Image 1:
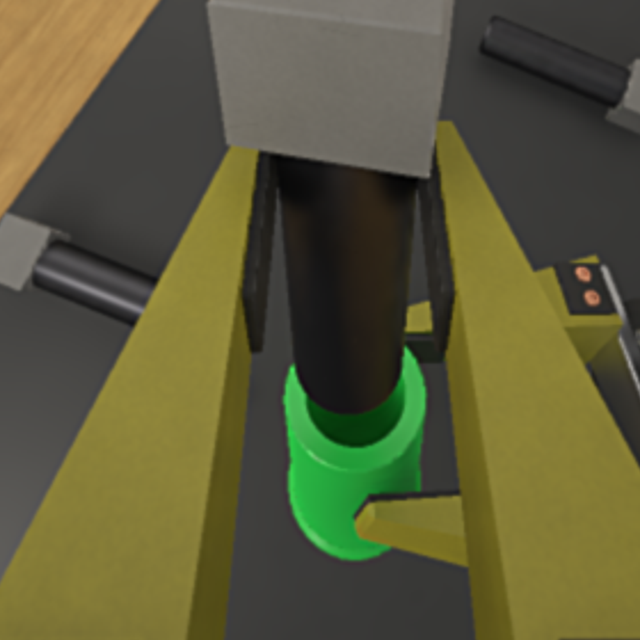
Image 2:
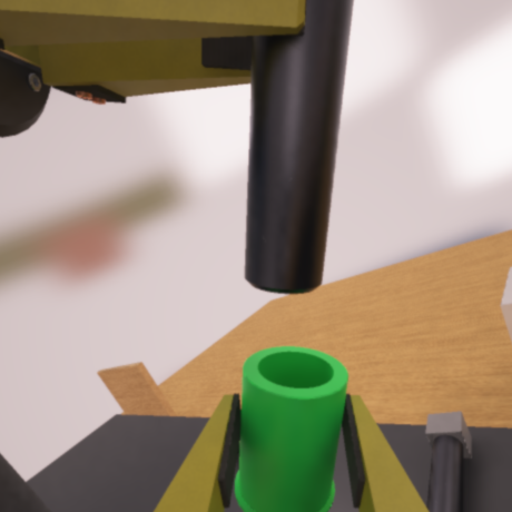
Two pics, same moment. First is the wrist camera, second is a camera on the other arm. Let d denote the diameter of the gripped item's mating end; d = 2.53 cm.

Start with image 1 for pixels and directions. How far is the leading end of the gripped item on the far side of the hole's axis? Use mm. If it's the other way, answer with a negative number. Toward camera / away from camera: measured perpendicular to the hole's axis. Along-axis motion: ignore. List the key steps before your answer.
Image 1: tip at (348, 360), hole at (355, 391)
Image 2: tip at (282, 284), hole at (295, 368)
Let g be the gap along the axis, d the offset away from image 1's camera, and s the offset to the right in image 1
s ≈ -1.6 mm
In image 1 it looks 6.1 mm out along the axis: 0.43 g + 0.9 d + 0.01 s = 6.1
In image 2 it looks 26.3 mm out along the axis: 0.88 g - 0.03 d - 0.47 s = 26.3
Solving: g = 28.8 mm, d = -7.0 mm
Final answer: -7.0
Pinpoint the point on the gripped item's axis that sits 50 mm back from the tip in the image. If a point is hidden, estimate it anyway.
(347, 225)
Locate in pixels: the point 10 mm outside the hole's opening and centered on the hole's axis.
(355, 372)
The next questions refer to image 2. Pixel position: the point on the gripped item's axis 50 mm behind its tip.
(295, 109)
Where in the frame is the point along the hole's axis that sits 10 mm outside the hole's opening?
(298, 341)
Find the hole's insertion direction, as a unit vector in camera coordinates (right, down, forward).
[-0.08, 0.93, 0.35]
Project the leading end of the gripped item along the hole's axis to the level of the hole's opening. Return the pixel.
(277, 363)
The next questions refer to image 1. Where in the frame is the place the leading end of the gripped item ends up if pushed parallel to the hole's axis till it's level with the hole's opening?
(348, 419)
